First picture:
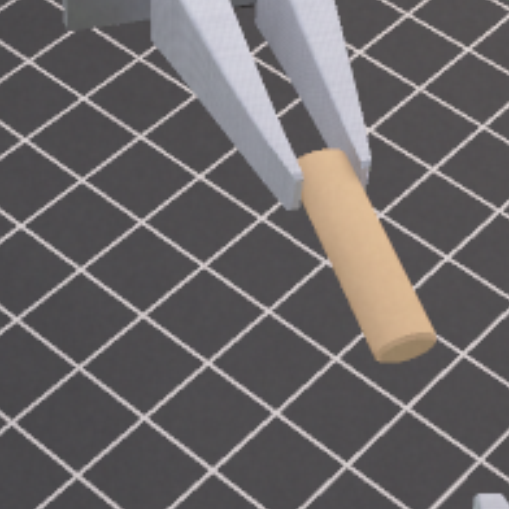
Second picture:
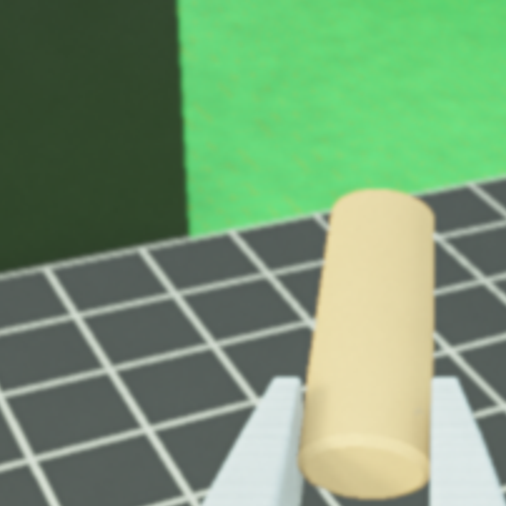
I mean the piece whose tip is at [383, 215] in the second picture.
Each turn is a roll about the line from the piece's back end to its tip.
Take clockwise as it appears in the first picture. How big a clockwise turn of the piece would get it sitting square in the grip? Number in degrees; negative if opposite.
6.1
